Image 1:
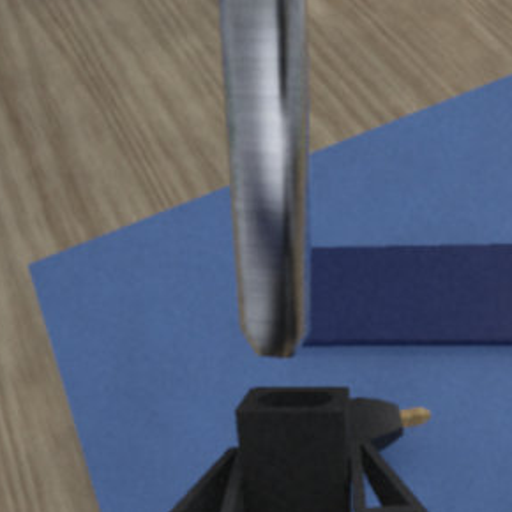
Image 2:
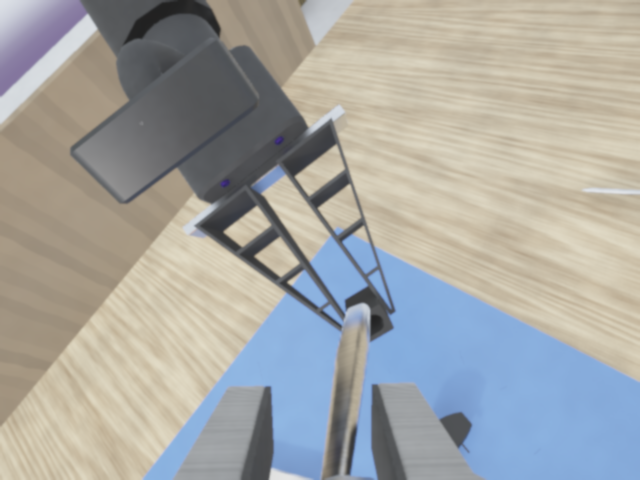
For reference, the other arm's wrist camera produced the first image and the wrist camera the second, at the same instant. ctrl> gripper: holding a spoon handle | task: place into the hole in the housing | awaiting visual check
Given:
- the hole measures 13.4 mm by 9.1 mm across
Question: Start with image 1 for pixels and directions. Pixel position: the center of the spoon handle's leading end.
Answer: (276, 353)

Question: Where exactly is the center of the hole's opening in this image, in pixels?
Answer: (294, 398)

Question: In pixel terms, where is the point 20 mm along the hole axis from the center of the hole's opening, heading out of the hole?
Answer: (288, 281)

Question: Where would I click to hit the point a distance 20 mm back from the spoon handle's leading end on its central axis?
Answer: (270, 209)

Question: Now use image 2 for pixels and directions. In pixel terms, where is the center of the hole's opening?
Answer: (370, 325)

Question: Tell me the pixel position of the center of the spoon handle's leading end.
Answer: (358, 310)

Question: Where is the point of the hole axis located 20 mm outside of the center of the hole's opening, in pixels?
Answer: (375, 342)

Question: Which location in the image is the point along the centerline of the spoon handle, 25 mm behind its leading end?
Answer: (356, 326)

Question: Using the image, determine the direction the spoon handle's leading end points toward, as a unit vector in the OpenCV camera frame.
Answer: [0.13, -0.10, 0.99]

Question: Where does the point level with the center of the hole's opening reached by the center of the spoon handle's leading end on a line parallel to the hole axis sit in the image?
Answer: (356, 302)

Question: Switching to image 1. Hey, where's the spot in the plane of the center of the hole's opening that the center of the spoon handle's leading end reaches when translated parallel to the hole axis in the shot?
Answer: (280, 425)

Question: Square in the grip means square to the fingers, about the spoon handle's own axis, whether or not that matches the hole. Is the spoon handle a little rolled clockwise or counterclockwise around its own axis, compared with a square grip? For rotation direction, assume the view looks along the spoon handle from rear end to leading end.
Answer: Counterclockwise

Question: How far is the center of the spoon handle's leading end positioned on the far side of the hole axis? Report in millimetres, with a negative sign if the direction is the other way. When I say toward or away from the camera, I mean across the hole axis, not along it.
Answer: -12.9

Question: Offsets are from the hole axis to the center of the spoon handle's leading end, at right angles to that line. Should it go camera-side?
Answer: No.

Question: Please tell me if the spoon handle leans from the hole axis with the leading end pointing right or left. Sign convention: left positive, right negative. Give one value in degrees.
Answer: +1.7

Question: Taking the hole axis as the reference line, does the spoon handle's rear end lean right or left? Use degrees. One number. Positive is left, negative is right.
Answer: -1.7

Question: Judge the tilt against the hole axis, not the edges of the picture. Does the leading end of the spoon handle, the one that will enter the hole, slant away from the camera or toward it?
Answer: away

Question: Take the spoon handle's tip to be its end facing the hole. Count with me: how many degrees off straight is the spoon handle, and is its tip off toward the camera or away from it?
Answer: 6.6 degrees, away from the camera.

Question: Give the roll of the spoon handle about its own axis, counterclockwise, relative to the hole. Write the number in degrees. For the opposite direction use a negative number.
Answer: -9.1

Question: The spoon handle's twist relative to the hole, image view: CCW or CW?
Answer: CW

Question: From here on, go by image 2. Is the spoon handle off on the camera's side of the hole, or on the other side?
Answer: the camera's side

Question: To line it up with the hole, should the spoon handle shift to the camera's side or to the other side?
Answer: the other side
